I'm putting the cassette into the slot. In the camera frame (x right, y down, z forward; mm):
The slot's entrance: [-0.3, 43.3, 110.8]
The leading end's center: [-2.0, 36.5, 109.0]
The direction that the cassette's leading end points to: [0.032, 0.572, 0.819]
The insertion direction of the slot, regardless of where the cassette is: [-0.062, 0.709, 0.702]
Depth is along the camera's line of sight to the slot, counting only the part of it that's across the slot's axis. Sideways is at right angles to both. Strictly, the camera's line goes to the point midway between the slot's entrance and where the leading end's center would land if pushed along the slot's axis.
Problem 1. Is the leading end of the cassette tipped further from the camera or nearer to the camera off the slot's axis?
Further

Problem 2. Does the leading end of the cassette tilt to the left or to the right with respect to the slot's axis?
Right

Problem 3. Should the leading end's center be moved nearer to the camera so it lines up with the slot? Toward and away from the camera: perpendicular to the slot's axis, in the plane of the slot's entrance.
Yes

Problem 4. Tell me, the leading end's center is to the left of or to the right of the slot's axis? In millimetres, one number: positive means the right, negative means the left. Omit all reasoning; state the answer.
-2.4
